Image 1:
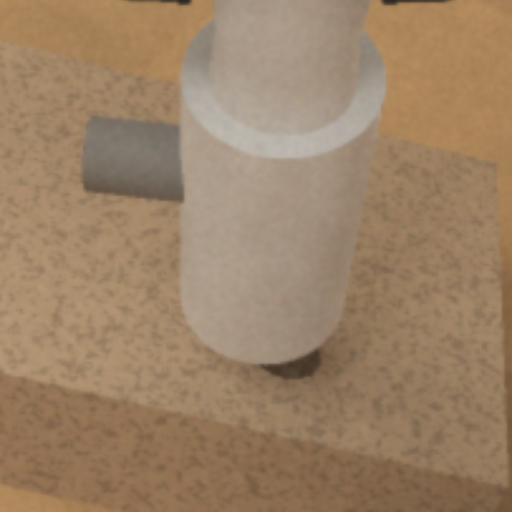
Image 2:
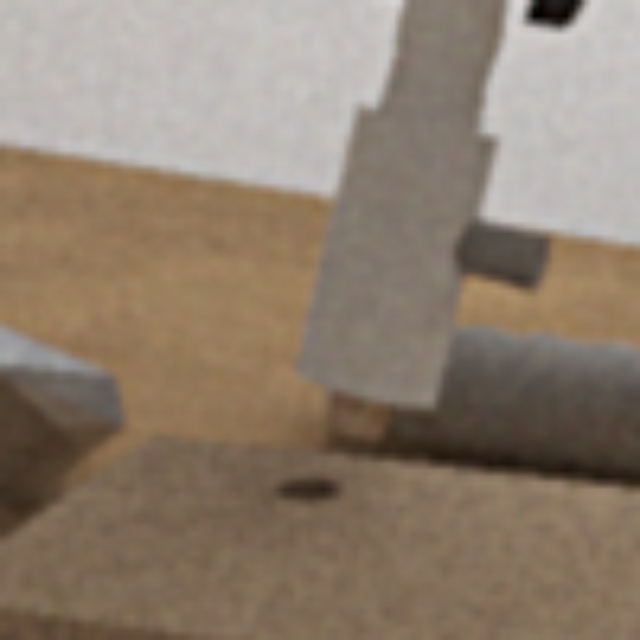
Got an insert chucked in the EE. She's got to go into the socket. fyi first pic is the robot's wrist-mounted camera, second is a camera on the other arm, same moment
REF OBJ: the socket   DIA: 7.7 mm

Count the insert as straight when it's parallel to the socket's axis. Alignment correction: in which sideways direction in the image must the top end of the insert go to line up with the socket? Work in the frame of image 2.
Left

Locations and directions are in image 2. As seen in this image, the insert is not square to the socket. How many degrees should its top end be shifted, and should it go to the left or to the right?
14 degrees, to the left

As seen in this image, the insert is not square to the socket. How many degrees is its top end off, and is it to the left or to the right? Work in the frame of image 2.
14 degrees, to the right

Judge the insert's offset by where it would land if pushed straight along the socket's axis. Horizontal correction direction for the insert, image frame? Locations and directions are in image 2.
left

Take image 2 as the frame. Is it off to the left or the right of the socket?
right

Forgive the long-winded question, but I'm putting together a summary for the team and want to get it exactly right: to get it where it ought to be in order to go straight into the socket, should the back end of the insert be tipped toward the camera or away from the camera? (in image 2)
Toward

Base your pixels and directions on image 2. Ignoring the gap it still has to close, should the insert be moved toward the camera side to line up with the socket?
Yes

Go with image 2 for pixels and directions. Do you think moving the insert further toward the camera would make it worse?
No

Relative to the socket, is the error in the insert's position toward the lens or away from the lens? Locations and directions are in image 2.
Away from the lens
